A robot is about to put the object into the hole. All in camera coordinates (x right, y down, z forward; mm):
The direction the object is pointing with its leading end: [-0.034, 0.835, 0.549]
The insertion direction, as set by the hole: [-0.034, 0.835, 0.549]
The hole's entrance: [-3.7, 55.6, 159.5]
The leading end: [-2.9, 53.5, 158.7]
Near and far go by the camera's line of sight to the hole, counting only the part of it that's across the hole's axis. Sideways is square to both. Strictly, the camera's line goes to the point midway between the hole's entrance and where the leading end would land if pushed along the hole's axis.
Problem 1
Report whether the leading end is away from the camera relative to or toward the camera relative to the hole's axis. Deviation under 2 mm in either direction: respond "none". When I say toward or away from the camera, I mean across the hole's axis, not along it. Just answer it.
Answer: none

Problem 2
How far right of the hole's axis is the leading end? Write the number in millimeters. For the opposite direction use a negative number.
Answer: 1

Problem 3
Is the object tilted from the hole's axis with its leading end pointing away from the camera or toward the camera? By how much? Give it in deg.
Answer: 0.0°
